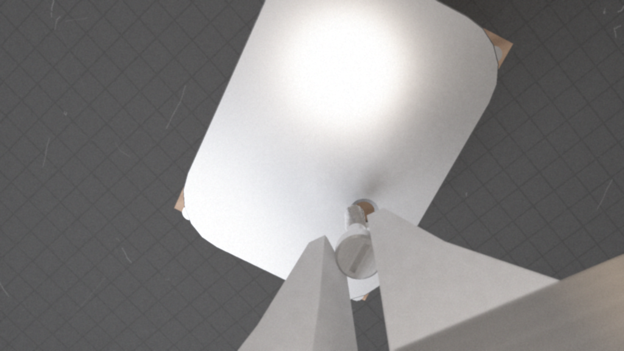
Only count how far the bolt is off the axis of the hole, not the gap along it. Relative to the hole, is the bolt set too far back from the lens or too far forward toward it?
Too far forward toward the lens, 2.5 mm.

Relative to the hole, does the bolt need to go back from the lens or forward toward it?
Back from the lens, 2.5 mm.

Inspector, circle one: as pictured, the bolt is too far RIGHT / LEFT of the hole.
Left

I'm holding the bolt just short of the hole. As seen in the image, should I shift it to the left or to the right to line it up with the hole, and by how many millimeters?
To the right, 3.0 mm
